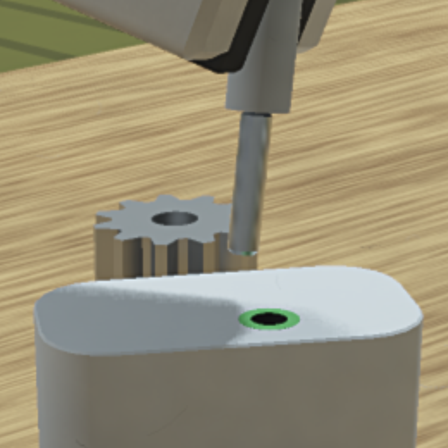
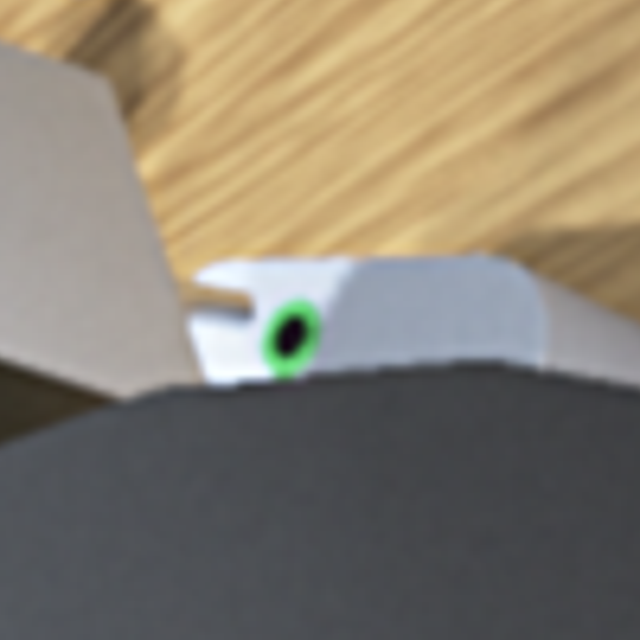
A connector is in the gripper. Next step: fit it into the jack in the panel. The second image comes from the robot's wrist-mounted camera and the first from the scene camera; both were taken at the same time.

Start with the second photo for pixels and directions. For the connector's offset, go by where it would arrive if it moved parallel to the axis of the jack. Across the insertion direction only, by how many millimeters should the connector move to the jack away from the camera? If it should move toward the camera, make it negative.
+3.4 mm

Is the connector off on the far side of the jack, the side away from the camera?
No

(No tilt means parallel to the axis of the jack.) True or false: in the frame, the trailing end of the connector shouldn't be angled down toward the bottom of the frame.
True

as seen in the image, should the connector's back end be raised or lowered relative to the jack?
it should be raised.
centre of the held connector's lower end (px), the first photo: x=242, y=253
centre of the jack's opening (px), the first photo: x=269, y=319
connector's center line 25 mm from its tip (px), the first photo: x=263, y=52
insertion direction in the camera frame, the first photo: [0.06, 0.92, 0.40]
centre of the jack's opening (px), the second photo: x=290, y=336
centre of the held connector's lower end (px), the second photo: x=248, y=311
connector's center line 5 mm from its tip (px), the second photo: x=203, y=303
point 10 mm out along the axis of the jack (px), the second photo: x=215, y=303
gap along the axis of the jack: 0.89 cm
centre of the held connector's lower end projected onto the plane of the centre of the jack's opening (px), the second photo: x=315, y=341
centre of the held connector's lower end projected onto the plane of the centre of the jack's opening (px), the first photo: x=241, y=319

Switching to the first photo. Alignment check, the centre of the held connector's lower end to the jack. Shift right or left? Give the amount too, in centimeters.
right, 0.34 cm

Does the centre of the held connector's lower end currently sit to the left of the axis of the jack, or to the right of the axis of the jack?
left
